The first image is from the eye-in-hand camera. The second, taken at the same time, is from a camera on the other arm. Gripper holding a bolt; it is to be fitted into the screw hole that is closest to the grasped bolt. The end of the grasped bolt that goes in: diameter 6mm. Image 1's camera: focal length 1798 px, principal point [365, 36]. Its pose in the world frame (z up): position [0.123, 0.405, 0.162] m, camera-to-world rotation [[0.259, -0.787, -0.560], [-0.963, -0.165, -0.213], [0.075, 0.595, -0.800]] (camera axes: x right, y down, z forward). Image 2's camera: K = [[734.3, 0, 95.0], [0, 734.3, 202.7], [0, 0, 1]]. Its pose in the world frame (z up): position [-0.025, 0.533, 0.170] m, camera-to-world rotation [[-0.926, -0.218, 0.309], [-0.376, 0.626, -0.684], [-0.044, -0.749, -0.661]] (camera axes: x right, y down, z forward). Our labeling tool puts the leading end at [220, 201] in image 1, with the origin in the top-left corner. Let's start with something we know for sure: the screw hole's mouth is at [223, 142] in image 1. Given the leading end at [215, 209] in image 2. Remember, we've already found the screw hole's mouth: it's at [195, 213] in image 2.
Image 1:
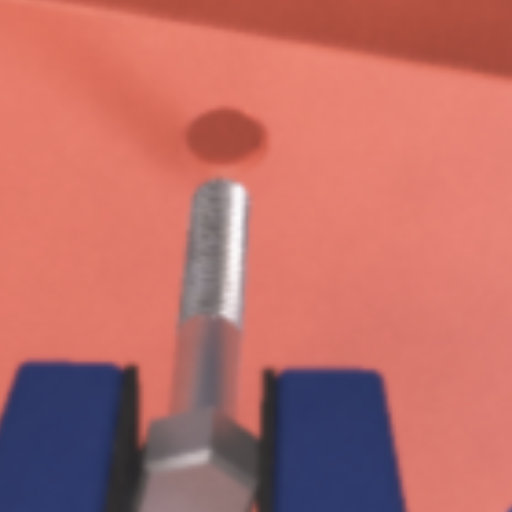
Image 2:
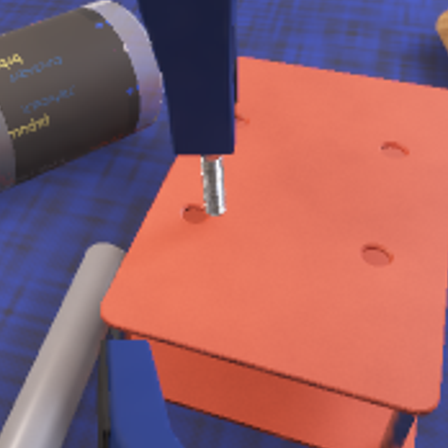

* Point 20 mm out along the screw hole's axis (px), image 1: [226, 287]
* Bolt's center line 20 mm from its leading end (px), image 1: [209, 332]
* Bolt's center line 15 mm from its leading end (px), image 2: [212, 170]
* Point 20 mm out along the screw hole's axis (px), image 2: [198, 158]
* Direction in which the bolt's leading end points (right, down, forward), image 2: [0.16, 0.71, 0.68]
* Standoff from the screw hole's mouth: 2.3 mm
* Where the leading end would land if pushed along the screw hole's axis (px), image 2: [214, 215]
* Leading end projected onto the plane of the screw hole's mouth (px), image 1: [220, 186]
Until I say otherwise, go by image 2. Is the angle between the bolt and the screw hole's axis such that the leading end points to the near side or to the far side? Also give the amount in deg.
3.4° to the far side
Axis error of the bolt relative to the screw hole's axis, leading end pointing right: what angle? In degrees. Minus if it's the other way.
6.1
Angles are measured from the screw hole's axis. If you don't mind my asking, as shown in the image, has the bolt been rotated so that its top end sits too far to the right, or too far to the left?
Its top end sits 6.1° too far to the left.
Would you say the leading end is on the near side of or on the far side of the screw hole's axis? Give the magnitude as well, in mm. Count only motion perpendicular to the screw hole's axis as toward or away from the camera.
0.4 mm to the near side
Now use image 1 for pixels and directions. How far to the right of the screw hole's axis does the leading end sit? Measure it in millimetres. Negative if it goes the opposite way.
-0.4
